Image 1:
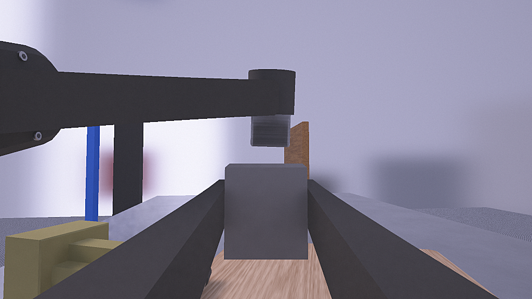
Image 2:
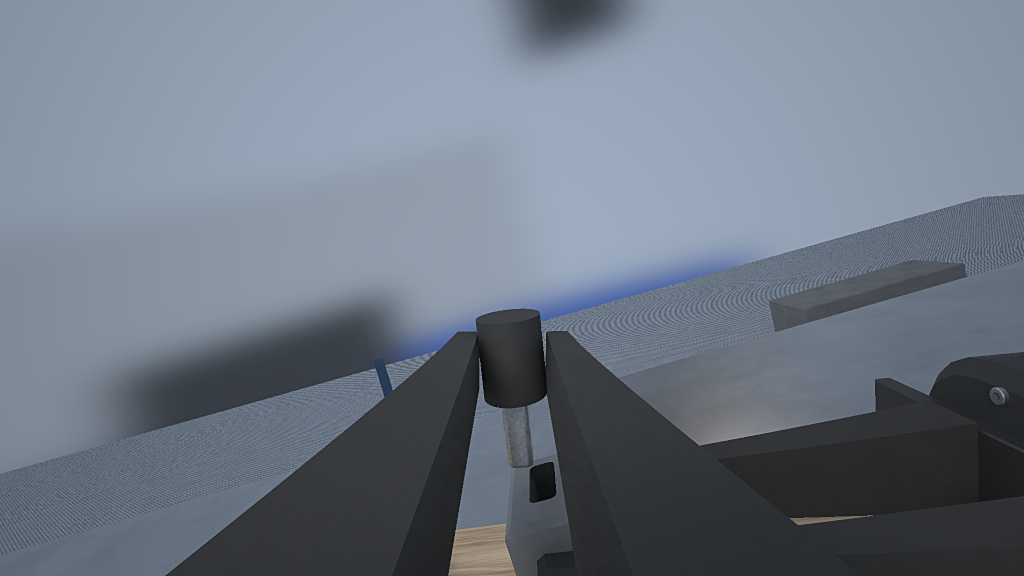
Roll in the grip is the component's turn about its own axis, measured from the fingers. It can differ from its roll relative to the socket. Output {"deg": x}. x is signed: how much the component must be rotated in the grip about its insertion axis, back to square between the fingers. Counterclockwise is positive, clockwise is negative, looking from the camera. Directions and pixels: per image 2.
{"deg": 3}
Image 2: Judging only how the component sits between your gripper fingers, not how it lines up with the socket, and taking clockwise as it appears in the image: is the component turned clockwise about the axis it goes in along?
Yes
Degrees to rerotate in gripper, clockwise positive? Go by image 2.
-3°
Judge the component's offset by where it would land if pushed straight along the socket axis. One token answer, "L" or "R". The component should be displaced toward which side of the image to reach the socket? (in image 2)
R
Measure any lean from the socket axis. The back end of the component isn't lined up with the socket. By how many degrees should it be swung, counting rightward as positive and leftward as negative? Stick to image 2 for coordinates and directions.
-11°
